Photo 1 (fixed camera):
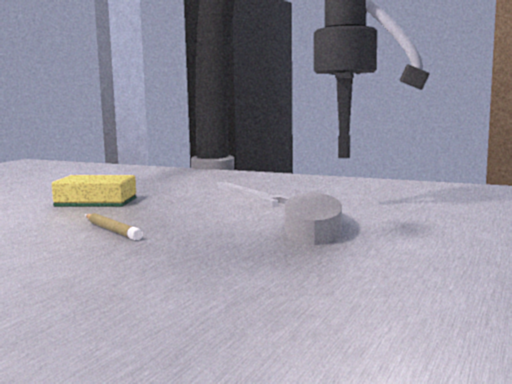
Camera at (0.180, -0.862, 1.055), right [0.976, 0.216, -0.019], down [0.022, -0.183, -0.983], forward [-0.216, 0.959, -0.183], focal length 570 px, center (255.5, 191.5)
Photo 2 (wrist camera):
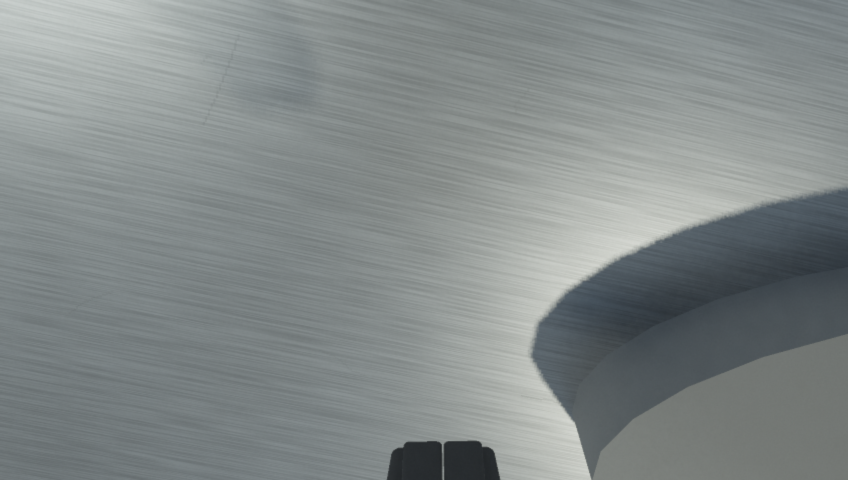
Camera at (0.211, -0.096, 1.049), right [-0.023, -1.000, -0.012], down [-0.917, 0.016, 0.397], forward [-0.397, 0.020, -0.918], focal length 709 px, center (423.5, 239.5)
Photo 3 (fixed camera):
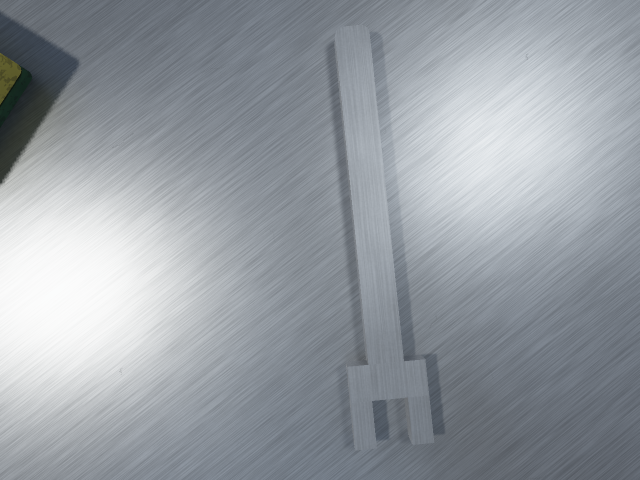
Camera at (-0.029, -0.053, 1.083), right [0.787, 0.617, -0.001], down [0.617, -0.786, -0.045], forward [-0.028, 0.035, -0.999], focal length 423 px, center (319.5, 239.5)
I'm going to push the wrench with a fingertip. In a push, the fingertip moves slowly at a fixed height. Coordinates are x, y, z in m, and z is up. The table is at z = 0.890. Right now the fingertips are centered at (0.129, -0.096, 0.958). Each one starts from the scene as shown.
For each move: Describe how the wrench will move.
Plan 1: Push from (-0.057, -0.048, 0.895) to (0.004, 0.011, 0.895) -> It slides, and turns clockwise by about 40° (seen from above).
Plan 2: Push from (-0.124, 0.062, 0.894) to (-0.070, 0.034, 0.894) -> It slides along with almost no turn.
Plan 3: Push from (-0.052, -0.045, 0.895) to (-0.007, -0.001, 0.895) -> It slides, and turns clockwise by about 30° (seen from above).
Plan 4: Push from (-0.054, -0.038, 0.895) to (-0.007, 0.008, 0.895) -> It slides, and turns clockwise by about 30° (seen from above).
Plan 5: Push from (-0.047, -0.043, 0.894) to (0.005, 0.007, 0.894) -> It slides, and turns clockwise by about 35° (seen from above).
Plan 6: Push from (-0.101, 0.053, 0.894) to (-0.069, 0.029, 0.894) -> It slides along with almost no turn.
